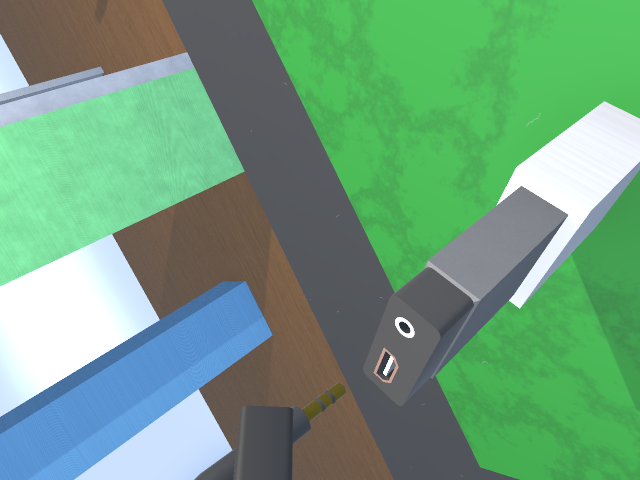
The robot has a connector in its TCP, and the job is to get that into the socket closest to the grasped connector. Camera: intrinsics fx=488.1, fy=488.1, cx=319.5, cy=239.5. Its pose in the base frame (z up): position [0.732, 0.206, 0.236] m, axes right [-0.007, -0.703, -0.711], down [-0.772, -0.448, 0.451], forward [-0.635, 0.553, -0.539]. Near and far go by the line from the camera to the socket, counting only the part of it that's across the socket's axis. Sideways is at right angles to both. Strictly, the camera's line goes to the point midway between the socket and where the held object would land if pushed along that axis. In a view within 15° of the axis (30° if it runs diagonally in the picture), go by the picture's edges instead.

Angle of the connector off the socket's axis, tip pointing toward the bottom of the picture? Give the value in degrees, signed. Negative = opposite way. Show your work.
Tip at [342, 387]
30 mm back along its center line: [246, 460]
If it were straight, that would be at [250, 470]
The difference has a component of 10.1 px toward the top of the picture
At about 4.67 px/mm, that's 10.1 / 4.67 = 2.2 mm
Its rear end leans asin(2.2 / 30) = 4° that way, so its tip points toward the bottom of the picture
So: +4
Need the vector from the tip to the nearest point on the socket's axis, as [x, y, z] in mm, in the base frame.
[0.3, 0.9, 0.0]
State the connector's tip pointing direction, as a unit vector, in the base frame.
[-0.10, -0.03, -0.99]
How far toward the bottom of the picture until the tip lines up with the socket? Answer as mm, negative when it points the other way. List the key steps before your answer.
Tip at [342, 387], socket at [404, 327]
Gap along the axis ≈ 26.9 mm
Pushed straight in, it lands at [407, 329]
Its miss has a component of 3.3 px toward the bottom of the picture
Scale that way ≈ 3.61 px/mm
Offset = 3.3 / 3.61 = 0.9 mm
So: -0.9
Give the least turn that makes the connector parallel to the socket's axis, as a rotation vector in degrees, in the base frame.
[2, -6, 0]
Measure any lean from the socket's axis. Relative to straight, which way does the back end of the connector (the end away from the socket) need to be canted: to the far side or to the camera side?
Far side
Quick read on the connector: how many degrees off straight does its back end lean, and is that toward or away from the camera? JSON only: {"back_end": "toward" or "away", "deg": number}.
{"back_end": "toward", "deg": 4}
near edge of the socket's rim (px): [407, 324]
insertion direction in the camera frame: [0.71, -0.45, 0.54]
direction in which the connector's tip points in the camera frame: [0.73, -0.36, 0.58]
